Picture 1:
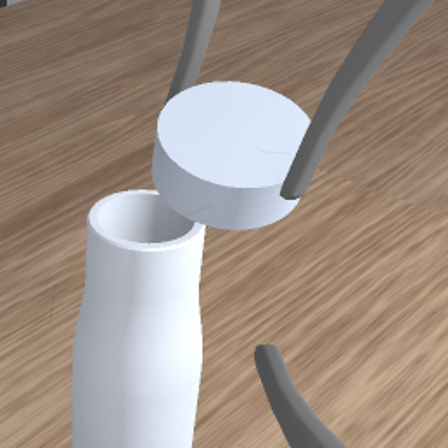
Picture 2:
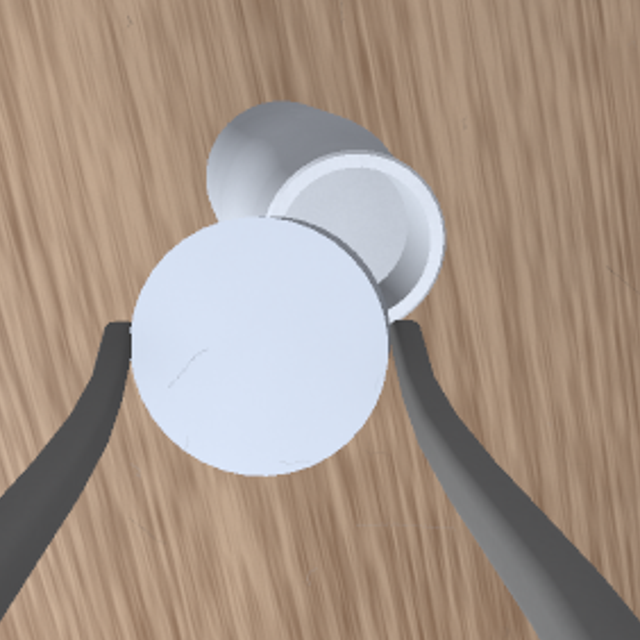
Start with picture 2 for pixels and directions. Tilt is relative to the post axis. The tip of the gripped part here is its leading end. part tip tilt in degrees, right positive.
14
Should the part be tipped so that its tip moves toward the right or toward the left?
Its tip should move toward the left.
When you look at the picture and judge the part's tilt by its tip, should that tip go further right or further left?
The tip should go further left.
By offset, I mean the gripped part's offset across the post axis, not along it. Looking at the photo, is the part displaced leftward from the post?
Yes
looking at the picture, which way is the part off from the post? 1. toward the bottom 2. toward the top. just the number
1
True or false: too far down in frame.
True
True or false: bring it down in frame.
False
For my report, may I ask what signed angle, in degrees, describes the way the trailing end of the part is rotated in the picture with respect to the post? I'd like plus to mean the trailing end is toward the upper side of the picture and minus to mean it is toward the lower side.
+8°
